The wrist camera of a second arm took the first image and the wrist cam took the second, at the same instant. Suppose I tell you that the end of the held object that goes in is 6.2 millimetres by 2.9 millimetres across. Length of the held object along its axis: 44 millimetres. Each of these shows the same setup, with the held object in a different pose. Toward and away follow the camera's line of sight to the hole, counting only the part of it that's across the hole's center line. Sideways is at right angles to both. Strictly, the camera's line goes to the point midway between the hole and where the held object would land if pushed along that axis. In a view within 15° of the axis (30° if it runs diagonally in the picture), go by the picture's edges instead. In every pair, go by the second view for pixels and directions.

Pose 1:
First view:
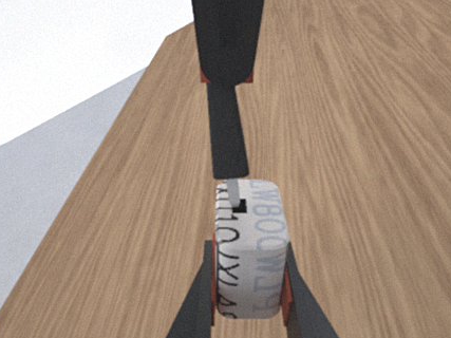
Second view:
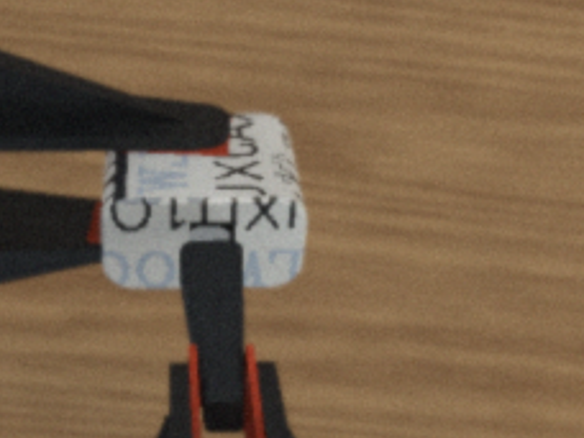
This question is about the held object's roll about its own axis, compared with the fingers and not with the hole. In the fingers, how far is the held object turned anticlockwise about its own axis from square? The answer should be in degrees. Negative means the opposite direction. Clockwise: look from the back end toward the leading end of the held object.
0

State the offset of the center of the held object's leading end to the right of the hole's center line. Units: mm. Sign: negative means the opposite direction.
-1
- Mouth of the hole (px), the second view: [212, 232]
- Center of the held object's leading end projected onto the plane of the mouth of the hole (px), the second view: [207, 226]

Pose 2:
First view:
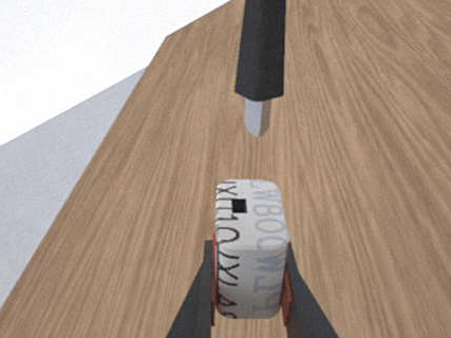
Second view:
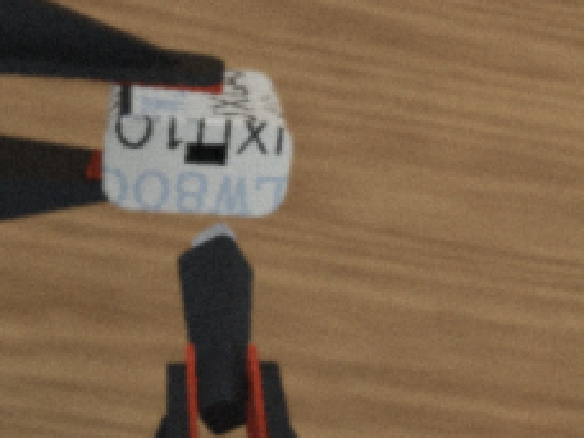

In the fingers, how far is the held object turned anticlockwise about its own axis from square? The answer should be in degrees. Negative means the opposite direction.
31

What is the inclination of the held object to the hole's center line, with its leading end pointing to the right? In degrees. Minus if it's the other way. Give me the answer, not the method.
2

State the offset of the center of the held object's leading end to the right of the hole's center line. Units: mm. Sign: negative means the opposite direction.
-1
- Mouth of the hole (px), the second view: [206, 154]
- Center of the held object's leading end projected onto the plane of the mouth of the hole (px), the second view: [205, 171]

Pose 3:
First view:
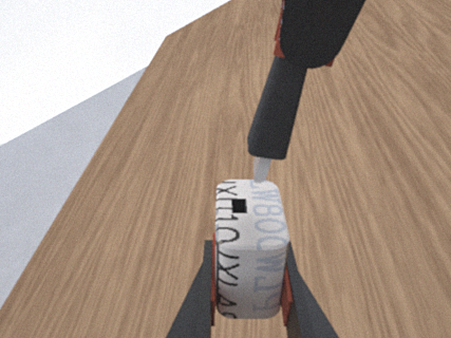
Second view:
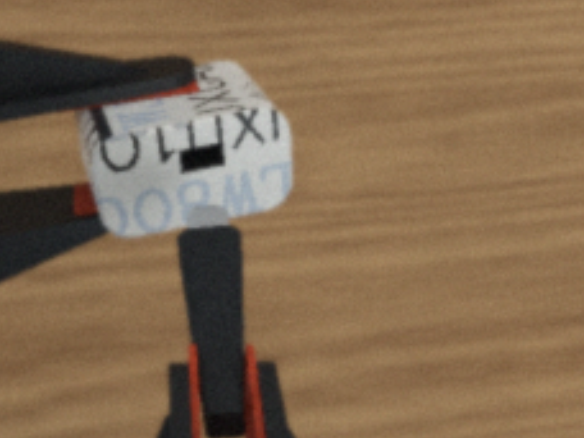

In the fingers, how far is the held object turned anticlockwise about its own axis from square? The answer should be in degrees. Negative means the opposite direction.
5

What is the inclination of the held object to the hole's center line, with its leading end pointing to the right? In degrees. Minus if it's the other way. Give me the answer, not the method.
14

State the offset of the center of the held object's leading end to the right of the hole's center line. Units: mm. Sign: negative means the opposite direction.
-3
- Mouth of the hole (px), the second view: [202, 157]
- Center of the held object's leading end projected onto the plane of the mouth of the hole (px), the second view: [193, 183]

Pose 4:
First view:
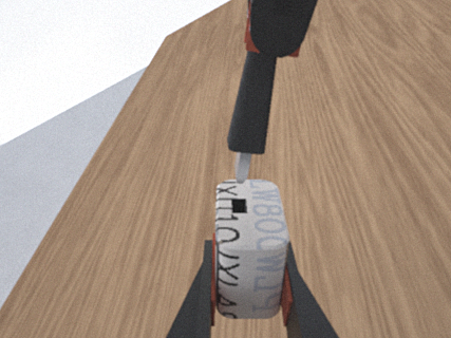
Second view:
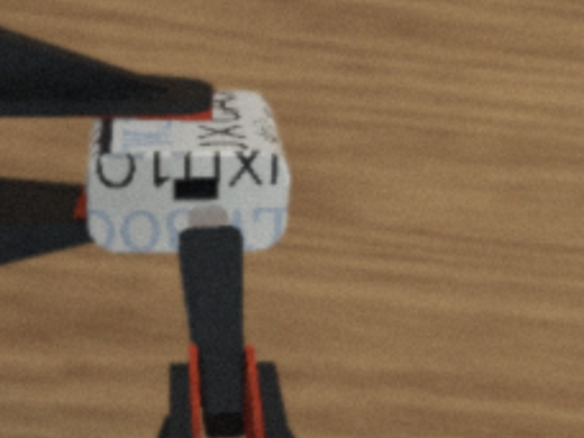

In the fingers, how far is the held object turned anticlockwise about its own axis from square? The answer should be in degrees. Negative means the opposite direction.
3

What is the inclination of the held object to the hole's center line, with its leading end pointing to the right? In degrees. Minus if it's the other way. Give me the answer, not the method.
1

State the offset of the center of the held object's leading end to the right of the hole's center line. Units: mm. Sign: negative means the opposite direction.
1
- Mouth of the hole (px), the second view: [196, 189]
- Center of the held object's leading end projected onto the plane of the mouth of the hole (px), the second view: [204, 187]
